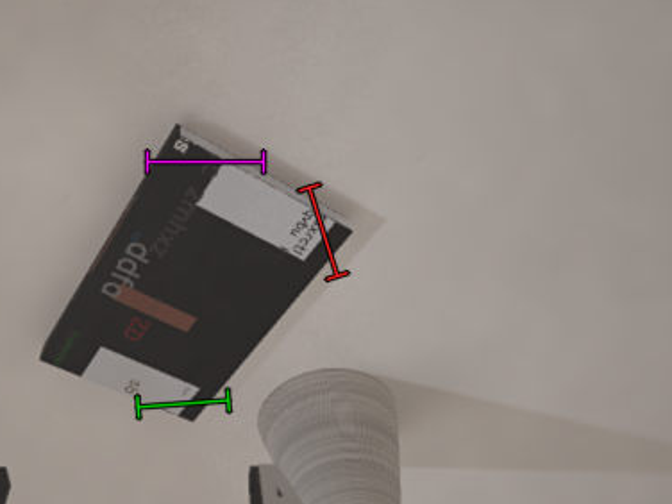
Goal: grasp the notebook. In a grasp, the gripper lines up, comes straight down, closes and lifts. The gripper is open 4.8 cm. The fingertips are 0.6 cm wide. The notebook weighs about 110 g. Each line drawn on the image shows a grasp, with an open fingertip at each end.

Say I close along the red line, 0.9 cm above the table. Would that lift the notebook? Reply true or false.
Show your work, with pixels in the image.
Open fingertips: (309, 187) and (337, 276)
Way in: clear.
The fingers overlap it by 0.2 cm from their tips.
They meet a corner or a slope.
That's too steep for friction to hold.
Answer: false
